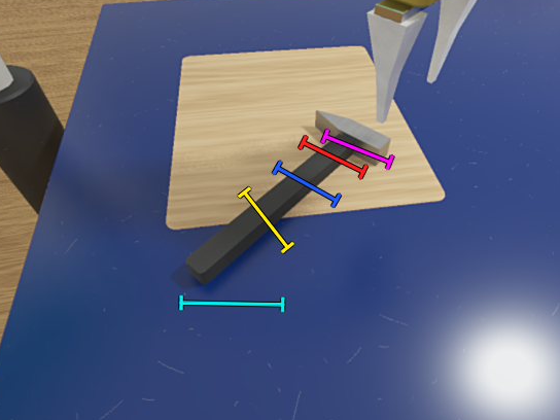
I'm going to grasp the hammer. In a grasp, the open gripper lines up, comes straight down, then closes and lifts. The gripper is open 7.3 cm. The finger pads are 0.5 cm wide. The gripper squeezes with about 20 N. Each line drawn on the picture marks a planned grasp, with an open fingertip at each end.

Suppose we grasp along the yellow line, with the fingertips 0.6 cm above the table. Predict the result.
It swings in the fingers, since they grip too far from its center of mass.
